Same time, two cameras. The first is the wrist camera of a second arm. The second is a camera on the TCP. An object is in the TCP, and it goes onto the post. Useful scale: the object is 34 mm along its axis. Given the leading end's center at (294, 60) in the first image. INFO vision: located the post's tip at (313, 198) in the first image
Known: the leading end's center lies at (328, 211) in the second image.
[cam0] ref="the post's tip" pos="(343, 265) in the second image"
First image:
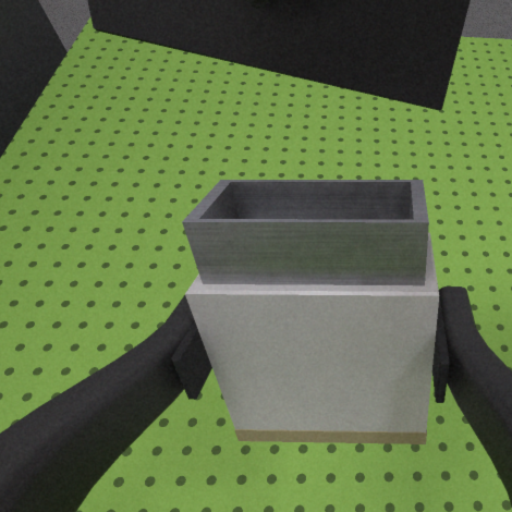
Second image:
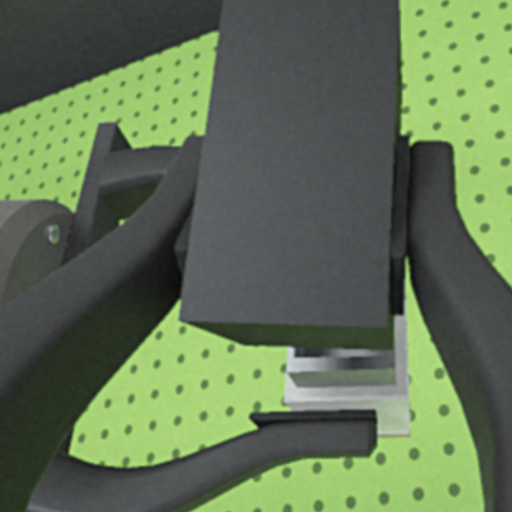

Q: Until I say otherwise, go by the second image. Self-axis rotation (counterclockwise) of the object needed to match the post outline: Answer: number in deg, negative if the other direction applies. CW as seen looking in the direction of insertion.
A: 3
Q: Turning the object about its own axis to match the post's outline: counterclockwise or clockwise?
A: Counterclockwise
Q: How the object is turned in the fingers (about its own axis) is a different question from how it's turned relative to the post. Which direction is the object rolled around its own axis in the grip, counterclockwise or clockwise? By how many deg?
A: 0°
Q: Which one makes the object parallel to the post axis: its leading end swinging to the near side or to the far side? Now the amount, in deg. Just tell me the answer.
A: Near side, 11°
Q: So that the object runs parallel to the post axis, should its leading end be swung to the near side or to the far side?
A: Near side
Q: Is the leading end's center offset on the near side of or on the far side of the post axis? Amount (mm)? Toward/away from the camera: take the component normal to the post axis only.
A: Far side, 1 mm
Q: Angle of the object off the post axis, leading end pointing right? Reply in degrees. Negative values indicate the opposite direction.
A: 3
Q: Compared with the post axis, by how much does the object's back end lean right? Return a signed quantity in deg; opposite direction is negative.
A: -3
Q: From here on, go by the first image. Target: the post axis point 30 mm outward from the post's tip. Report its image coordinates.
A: (293, 23)
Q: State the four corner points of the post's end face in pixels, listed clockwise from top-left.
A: (220, 179), (422, 179), (429, 222), (181, 221)
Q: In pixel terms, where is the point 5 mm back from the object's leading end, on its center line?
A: (295, 25)
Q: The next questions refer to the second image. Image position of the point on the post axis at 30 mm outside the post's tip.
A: (327, 200)
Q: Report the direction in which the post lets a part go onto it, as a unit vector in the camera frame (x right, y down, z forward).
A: [0.02, 0.49, 0.87]
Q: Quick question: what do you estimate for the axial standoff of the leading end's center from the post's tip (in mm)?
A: 25 mm
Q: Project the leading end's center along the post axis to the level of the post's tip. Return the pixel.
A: (340, 264)
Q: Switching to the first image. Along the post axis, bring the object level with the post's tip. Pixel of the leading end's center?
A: (310, 199)
